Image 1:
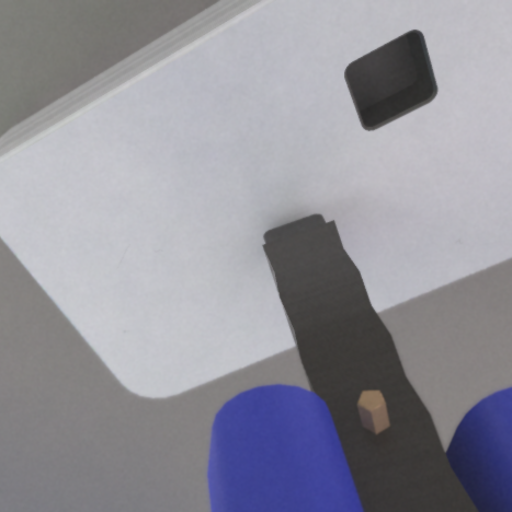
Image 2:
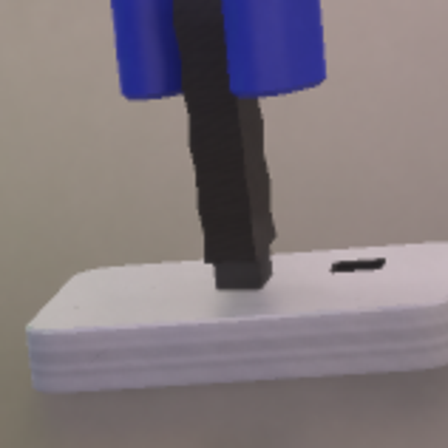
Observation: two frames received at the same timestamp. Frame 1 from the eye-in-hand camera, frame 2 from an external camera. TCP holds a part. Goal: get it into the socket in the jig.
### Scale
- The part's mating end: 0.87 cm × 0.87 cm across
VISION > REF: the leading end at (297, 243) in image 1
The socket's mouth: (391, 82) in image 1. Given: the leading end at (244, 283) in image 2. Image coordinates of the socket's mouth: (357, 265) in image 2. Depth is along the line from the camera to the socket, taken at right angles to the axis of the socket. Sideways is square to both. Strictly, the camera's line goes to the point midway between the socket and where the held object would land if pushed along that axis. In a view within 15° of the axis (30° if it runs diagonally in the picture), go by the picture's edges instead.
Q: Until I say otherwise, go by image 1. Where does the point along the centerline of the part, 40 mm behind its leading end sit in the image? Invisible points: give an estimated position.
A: (392, 479)
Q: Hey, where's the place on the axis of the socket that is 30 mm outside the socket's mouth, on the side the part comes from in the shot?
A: (501, 189)
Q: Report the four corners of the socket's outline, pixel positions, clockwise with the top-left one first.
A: (344, 69), (418, 29), (436, 96), (366, 131)
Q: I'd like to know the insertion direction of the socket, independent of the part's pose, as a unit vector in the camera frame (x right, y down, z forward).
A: [-0.01, -0.63, 0.78]
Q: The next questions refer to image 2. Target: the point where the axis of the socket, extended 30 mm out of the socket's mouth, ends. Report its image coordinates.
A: (343, 103)
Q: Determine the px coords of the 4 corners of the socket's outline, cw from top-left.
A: (335, 262), (384, 258), (380, 269), (330, 272)
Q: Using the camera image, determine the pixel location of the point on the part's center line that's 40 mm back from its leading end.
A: (218, 65)
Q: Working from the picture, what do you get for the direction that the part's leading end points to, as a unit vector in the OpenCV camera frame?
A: [0.14, 0.91, 0.39]
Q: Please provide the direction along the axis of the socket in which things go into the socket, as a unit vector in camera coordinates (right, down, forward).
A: [0.12, 0.95, 0.29]
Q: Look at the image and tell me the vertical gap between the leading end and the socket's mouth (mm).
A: 2 mm
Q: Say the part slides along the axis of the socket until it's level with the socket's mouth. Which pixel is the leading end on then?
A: (245, 291)
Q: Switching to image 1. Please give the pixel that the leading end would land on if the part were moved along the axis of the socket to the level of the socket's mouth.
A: (295, 238)
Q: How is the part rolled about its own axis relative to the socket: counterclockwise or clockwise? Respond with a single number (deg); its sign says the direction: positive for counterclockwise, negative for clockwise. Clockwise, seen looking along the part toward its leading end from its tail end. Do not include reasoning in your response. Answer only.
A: -7.7
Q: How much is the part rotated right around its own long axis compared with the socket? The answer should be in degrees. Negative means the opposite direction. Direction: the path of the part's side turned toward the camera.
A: 7.7
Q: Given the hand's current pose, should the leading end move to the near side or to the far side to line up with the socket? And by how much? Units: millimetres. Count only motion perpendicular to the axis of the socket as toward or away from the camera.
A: Near side, 12 mm
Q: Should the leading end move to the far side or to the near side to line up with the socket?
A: Near side
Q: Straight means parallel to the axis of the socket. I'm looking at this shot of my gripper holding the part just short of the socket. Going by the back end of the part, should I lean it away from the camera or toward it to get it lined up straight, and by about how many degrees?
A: Toward the camera, 6.1°
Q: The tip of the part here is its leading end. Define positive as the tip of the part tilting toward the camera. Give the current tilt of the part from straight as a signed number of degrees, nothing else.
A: 6.1
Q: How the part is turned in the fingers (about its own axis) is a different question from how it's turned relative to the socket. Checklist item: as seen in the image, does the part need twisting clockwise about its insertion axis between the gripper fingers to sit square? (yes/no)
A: Yes
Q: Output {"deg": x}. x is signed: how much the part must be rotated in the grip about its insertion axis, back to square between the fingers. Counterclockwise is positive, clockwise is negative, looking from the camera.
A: {"deg": -21.9}
